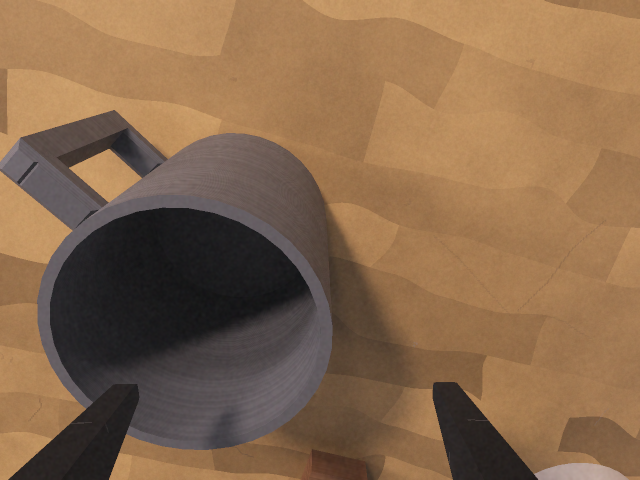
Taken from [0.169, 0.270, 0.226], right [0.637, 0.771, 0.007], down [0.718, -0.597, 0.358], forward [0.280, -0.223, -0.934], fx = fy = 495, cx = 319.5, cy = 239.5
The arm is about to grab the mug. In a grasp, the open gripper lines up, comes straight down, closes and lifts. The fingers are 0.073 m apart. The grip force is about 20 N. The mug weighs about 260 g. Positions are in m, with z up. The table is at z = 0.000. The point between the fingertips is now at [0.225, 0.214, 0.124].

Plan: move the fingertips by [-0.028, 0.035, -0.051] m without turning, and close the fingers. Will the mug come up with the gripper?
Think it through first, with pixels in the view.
Open fingertips: [205, 169] and [438, 168]
Their height above the table: 0.073 m
Way in: a finger hits the mug at [183, 201].
Answer: No

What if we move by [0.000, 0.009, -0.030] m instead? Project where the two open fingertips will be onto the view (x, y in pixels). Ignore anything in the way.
[194, 309] and [436, 307]

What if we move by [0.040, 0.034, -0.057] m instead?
[338, 309] and [538, 308]

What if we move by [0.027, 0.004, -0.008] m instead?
[229, 424] and [493, 423]
